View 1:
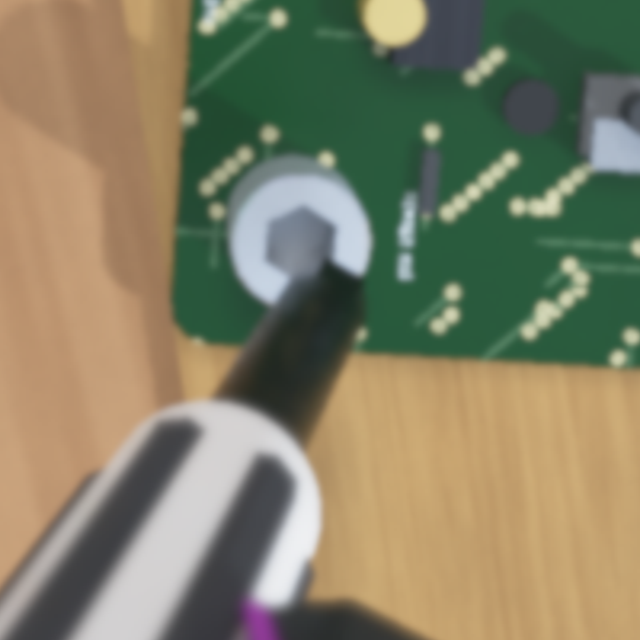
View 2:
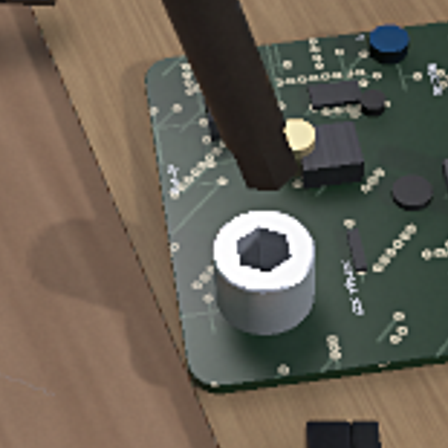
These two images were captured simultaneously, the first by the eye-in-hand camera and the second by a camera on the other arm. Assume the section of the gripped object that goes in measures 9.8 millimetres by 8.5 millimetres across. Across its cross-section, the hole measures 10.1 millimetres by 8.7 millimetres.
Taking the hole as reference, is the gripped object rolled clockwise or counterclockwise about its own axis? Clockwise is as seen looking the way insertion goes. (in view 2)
Counterclockwise

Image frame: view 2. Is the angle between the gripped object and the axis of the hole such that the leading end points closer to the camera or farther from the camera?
Farther

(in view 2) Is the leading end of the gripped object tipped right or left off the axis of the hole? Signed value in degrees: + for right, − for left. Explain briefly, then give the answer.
Leading end at (270, 170)
30 mm back along its center line: (217, 41)
If it were straight, that would be at (267, 31)
The difference has a component of 50.1 px left
At about 7.18 px/mm, that's 50.1 / 7.18 = 7.0 mm
Its back end leans asin(7.0 / 30) = 13° that way, so its leading end points right
Answer: 13

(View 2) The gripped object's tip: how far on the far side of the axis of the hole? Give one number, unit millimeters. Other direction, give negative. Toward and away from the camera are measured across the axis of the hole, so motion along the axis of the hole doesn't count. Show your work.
View 2: leading end at (270, 170), hole at (263, 249)
View 1: leading end at (328, 297), hole at (300, 243)
Let g be the gap along the axis, d the offset away from view 2's camera, and s the offset to the right in view 2
s ≈ 1.5 mm
In view 2 it looks 12.2 mm out along the axis: 0.6 g + 0.8 d = 12.2
In view 1 it looks 6.7 mm out along the axis: 0.25 g - 0.82 d + 0.51 s = 6.7
Solving: g = 21.3 mm, d = -0.7 mm
Answer: -0.7
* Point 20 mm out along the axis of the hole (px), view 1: (316, 285)
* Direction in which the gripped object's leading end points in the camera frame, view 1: [0.20, -0.09, 0.98]
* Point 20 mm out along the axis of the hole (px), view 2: (261, 172)
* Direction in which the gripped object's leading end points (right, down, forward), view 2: [0.29, 0.56, 0.78]
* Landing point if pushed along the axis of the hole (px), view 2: (272, 252)
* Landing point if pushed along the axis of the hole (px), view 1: (311, 252)
